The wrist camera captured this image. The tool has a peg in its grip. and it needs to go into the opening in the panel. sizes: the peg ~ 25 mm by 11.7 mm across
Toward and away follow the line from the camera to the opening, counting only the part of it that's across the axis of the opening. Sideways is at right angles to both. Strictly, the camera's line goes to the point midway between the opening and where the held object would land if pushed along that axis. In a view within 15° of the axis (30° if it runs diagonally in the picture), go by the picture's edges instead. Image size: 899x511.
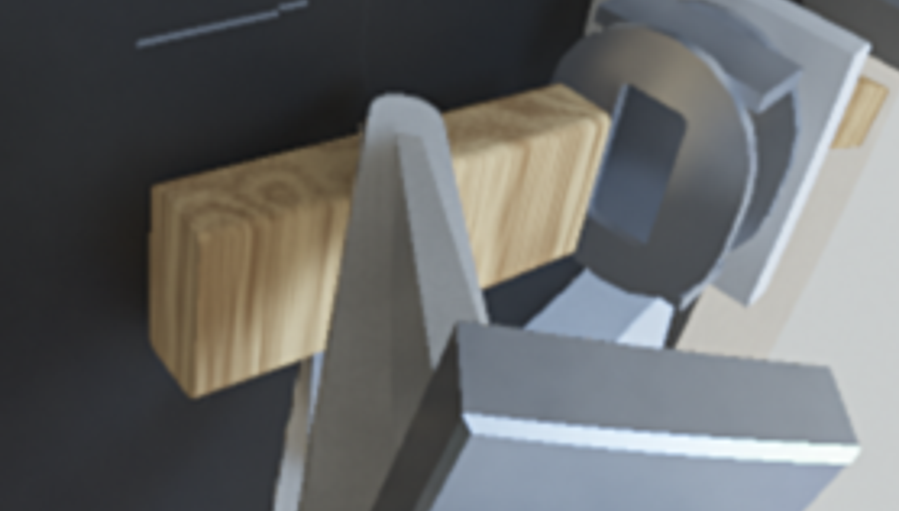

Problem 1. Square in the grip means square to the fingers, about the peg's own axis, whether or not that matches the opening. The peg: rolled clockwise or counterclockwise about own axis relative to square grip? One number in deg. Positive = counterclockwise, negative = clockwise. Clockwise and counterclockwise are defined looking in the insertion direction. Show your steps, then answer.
Across its tip, its midline runs from (546, 236) to (583, 98)
Square in the fingers, that would run from (537, 228) to (593, 106)
So it's rolled about 10° counterclockwise
Answer: 10
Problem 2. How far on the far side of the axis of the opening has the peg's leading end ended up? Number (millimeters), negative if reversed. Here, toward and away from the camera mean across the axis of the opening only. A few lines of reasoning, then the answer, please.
Tip at (564, 170), opening at (634, 168)
Gap along the axis ≈ 5.4 mm
Pushed straight in, it lands at (584, 157)
Its miss has a component of 36.0 px farther from the camera
Scale that way ≈ 4.91 px/mm
Offset = 36.0 / 4.91 = 7.3 mm
Answer: 7.3
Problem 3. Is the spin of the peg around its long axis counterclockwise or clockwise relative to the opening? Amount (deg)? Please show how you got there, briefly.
Across its tip, its midline runs from (546, 236) to (583, 98)
Matched to the opening, that would run from (543, 234) to (586, 100)
So it's rolled about 3° counterclockwise
Answer: Counterclockwise, 3°
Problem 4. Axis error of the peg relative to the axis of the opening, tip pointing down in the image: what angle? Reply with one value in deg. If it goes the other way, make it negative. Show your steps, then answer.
Tip at (564, 170)
50 mm back along its center line: (282, 262)
If it were straight, that would be at (314, 315)
The difference has a component of 63.0 px up in the image
At about 8.24 px/mm, that's 63.0 / 8.24 = 7.6 mm
Its tail end leans asin(7.6 / 50) = 9° that way, so its tip points down in the image
Answer: 9
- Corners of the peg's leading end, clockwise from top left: (555, 80), (612, 116), (571, 256), (521, 217)
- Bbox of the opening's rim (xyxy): [583, 79, 690, 252]
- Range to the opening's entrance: 15.7 cm
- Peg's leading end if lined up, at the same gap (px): (614, 181)
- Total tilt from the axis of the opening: 9°
